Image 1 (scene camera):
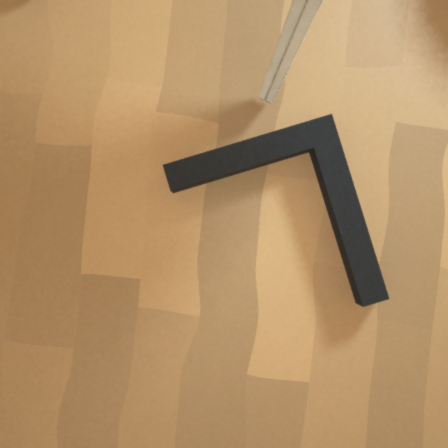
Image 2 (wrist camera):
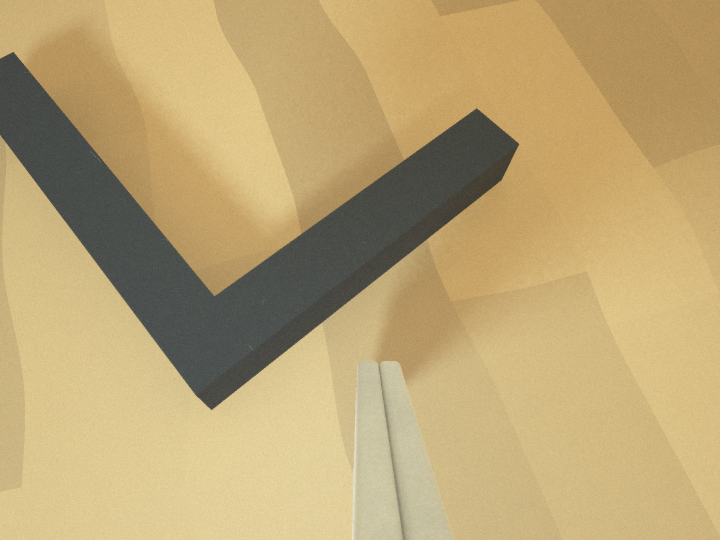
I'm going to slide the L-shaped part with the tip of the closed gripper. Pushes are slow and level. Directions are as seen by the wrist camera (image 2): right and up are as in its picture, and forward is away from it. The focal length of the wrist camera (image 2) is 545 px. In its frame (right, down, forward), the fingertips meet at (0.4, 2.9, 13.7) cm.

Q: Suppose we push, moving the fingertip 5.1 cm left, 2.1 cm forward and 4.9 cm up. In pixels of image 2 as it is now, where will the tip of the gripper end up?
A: (199, 200)

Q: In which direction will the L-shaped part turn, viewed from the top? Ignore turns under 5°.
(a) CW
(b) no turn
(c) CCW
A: b

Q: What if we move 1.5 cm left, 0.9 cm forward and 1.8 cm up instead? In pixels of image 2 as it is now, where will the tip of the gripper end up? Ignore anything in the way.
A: (321, 312)

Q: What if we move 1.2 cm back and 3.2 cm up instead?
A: (378, 258)
